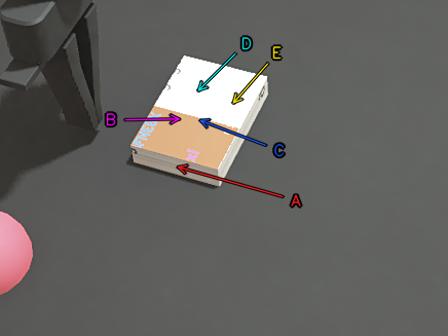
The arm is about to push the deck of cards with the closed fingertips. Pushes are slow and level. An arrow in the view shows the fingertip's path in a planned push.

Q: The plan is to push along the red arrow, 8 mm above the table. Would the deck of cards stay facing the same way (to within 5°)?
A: No.
